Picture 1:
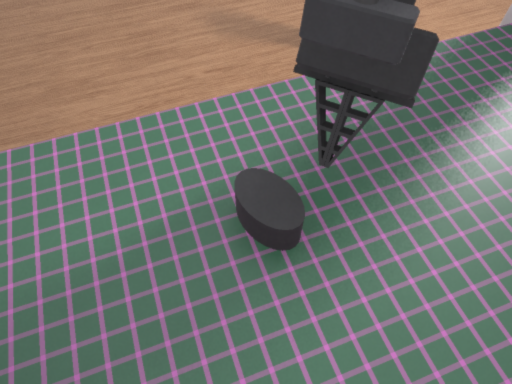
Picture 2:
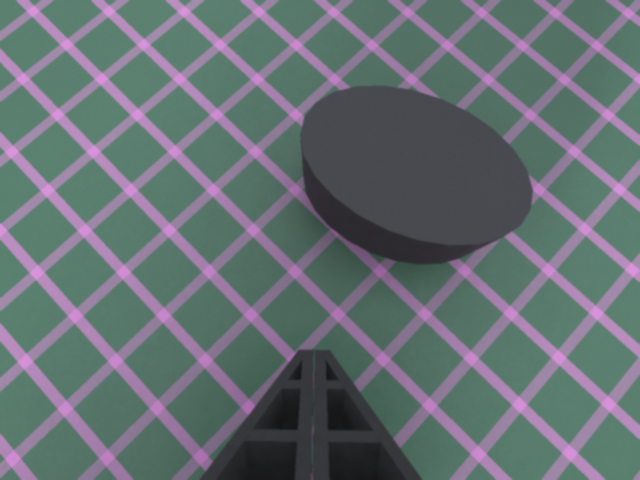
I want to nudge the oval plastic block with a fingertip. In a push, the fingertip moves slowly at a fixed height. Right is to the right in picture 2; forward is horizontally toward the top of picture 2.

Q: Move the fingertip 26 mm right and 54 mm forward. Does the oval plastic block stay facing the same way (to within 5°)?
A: Yes.
